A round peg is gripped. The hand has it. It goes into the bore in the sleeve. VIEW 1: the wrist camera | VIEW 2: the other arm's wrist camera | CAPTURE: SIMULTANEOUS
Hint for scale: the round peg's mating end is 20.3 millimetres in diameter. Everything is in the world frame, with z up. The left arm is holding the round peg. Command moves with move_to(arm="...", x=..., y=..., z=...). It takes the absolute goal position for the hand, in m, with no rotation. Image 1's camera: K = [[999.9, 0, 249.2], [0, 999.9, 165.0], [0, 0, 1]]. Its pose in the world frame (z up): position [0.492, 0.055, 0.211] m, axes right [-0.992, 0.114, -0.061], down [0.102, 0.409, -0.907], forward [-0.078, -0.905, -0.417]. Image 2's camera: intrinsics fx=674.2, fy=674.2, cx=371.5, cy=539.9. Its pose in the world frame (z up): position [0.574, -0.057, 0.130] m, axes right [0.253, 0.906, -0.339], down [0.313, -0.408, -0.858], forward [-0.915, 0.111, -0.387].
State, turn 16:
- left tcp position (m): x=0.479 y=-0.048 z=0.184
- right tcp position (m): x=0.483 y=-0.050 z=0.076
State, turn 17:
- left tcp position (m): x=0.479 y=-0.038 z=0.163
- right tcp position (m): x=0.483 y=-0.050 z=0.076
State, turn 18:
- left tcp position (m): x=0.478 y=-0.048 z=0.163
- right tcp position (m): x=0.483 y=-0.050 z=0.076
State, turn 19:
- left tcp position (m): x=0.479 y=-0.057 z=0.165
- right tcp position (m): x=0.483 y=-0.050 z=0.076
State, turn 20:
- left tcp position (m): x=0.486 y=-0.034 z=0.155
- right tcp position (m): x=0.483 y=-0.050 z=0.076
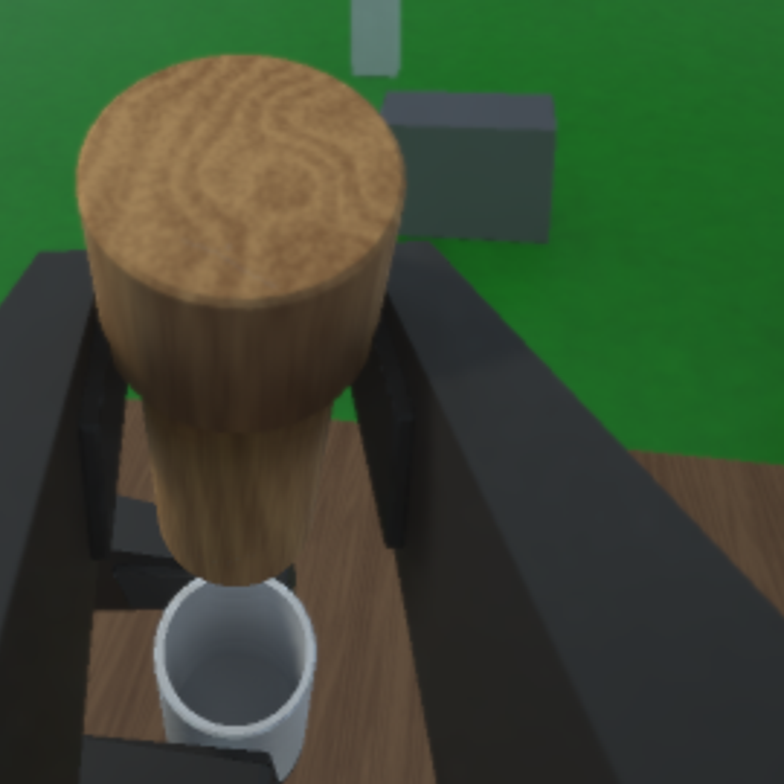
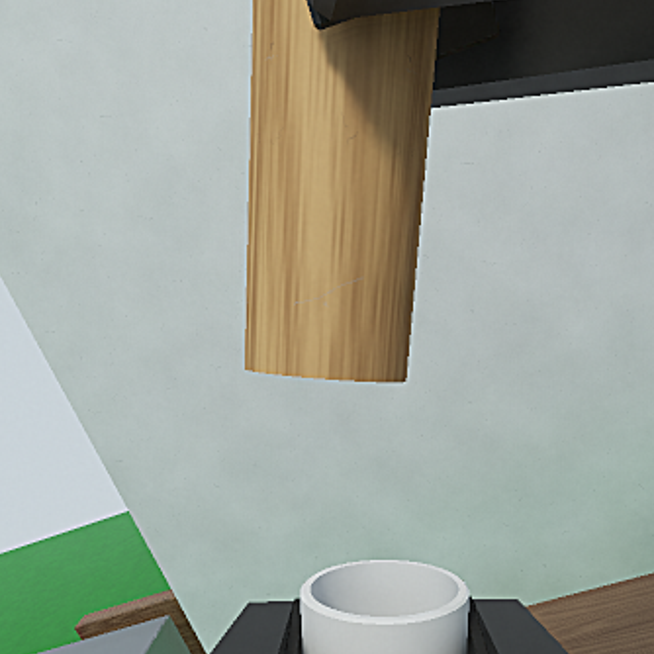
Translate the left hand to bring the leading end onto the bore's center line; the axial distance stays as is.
move_to(arm="left", x=0.487, y=-0.027, z=0.152)
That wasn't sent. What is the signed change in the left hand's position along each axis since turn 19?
x=0.007 y=0.023 z=-0.010
